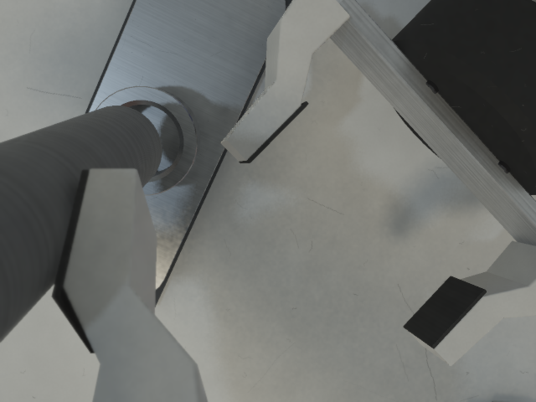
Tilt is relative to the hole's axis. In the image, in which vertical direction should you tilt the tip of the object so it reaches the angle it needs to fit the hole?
Down
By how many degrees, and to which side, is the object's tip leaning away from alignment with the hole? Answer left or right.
4 degrees, right
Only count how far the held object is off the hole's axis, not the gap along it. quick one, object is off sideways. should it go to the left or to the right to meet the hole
to the right
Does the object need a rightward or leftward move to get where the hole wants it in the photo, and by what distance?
Rightward, 2.3 mm
